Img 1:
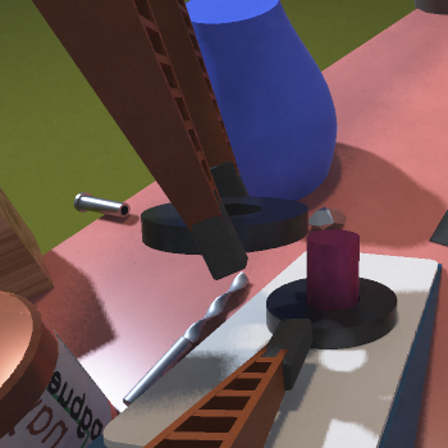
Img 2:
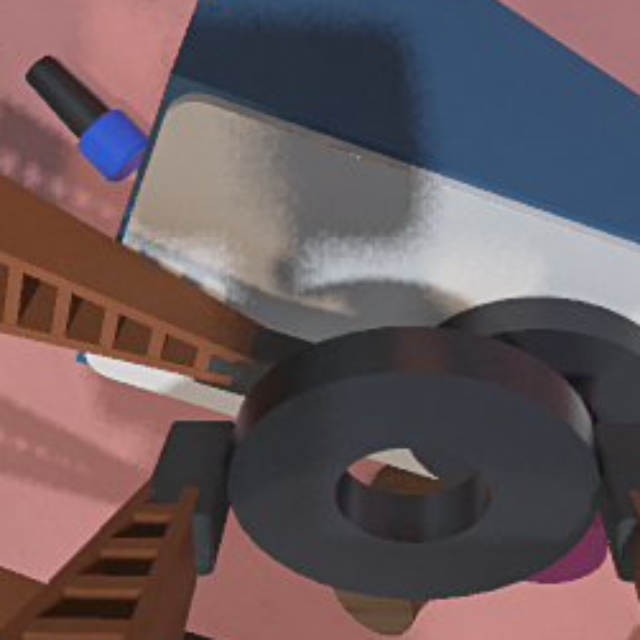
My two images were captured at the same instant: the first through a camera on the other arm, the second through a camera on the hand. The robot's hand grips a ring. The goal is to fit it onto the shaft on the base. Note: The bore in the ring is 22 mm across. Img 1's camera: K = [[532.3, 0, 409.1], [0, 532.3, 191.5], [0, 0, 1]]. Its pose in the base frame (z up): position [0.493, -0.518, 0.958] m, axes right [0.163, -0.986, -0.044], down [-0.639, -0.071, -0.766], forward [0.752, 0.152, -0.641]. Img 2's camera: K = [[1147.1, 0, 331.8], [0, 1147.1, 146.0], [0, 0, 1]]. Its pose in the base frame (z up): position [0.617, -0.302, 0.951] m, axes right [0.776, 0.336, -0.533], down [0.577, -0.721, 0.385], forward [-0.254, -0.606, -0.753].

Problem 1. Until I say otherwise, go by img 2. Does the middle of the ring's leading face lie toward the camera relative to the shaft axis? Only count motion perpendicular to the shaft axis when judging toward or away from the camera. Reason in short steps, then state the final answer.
Img 2: leading end at [411, 449], shaft at [545, 549]
Img 1: leading end at [229, 233], shaft at [333, 236]
Let g be the gap along the axis, d the offset away from img 2's camera, and s the offset to the right in img 2
s ≈ -20.8 mm
In img 2 it looks -13.7 mm out along the axis: 0.84 g + 0.55 d + 0.03 s = -13.7
In img 1 it looks -34.7 mm across the axis (right is positive): 0.99 d - 0.12 s = -34.7
Solving: g = 9.0 mm, d = -37.6 mm
So: yes
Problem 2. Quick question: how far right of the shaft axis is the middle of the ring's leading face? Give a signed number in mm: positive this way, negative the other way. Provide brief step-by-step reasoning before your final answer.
Leading end at [411, 449], shaft at [545, 549]
Gap along the axis ≈ 8.9 mm
Pushed straight on, it lands at [414, 401]
Its miss has a component of 129.9 px left
Scale that way ≈ 6.24 px/mm
Offset = 129.9 / 6.24 = 20.8 mm
So: -20.8
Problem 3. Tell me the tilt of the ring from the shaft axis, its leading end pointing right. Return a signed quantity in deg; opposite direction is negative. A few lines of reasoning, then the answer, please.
Leading end at [411, 449]
10 mm back along its center line: [412, 507]
If it were straight, that would be at [408, 507]
The difference has a component of 4.0 px right
At about 7.16 px/mm, that's 4.0 / 7.16 = 0.6 mm
Its tail end leans asin(0.6 / 10) = 3° that way, so its leading end points left
So: -3
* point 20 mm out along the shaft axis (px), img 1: [333, 187]
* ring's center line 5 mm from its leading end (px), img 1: [228, 219]
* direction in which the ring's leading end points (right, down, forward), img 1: [-0.02, 0.99, 0.16]
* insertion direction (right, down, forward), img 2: [0.10, -0.61, 0.78]
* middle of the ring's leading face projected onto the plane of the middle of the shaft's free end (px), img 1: [230, 259]
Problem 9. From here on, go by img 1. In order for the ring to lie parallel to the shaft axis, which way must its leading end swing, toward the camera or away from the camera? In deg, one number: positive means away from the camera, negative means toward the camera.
3
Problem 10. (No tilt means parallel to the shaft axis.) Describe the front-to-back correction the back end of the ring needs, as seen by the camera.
Leaning toward the camera
